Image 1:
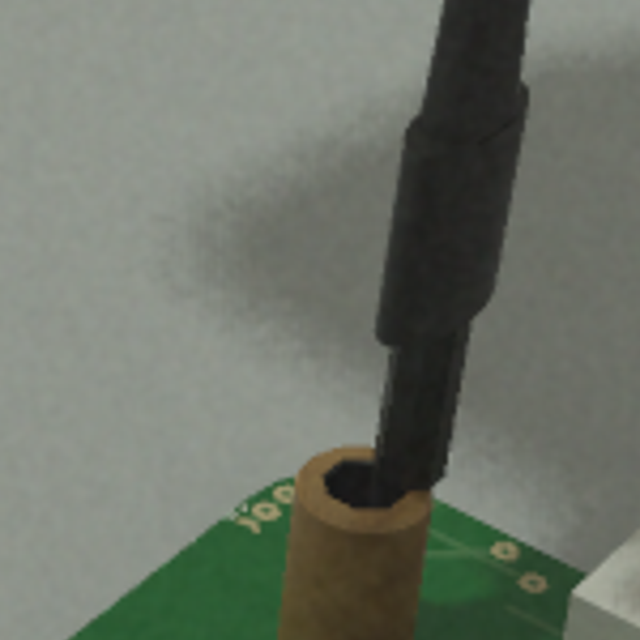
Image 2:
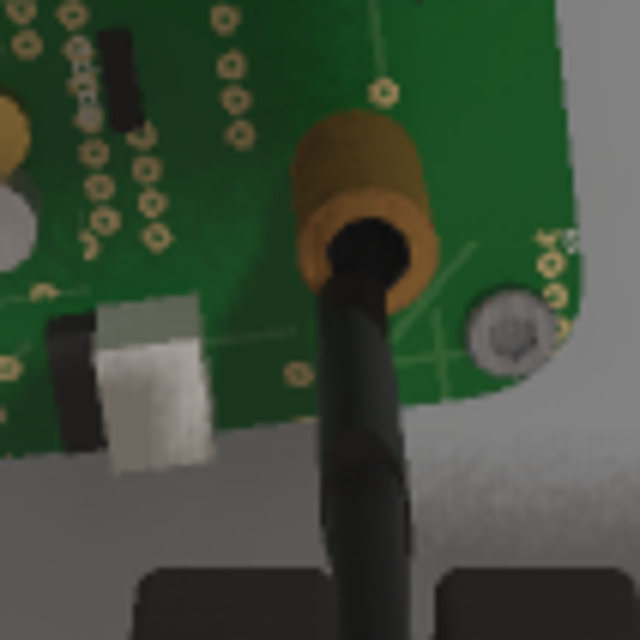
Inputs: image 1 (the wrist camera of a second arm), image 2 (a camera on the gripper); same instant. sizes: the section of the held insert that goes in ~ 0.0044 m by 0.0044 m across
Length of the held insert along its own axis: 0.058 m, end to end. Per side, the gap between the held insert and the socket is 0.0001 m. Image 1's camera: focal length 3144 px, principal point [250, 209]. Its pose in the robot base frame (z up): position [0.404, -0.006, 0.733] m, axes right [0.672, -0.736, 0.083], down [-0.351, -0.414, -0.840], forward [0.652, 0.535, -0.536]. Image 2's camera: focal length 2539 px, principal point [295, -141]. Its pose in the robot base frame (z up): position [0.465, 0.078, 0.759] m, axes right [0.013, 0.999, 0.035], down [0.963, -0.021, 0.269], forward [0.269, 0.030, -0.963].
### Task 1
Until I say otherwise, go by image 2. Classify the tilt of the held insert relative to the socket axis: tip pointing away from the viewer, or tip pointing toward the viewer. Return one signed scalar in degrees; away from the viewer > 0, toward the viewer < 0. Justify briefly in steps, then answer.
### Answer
Tip at [351, 300]
30 mm back along its center line: [368, 556]
If it were straight, that would be at [384, 554]
The difference has a component of 0.0 px away from the viewer
At about 17.26 px/mm, that's 0.0 / 17.26 = 0.0 mm
Its tail end leans asin(0.0 / 30) = 0° that way
Answer: 0

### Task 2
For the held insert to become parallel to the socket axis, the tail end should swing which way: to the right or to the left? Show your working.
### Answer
Tip at [351, 300]
30 mm back along its center line: [368, 556]
If it were straight, that would be at [384, 554]
The difference has a component of 15.4 px to the left
At about 19.43 px/mm, that's 15.4 / 19.43 = 0.8 mm
Its tail end leans asin(0.8 / 30) = 2° that way, so its tip points to the right
Answer: Right

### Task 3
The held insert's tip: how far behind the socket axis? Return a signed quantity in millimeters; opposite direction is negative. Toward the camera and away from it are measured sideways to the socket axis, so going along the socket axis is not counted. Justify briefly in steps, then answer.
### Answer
Image 2: tip at [351, 300], socket at [368, 256]
Image 1: tip at [408, 471], socket at [365, 484]
Let g be the gap along the axis, d the offset away from image 2's camera, and s the offset to the right in image 2
s ≈ -1.4 mm
In image 2 it looks 2.6 mm out along the axis: 0.42 g + 0.91 d + 0.01 s = 2.6
In image 1 it looks 1.2 mm out along the axis: 0.8 g + 0.53 d + 0.3 s = 1.2
Solving: g = 0.2 mm, d = 2.8 mm
Answer: +2.8

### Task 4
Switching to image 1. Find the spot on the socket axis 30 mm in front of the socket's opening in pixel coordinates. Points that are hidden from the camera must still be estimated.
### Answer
[418, 73]

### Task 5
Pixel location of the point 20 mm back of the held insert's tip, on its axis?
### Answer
[452, 209]

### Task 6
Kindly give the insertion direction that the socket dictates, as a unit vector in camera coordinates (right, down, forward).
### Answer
[-0.08, 0.84, 0.54]

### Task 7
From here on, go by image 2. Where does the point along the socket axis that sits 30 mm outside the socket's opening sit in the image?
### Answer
[405, 501]

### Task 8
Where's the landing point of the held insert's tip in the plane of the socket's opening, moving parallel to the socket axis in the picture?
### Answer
[351, 299]

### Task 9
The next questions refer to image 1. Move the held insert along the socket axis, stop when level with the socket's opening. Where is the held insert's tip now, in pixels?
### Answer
[407, 473]
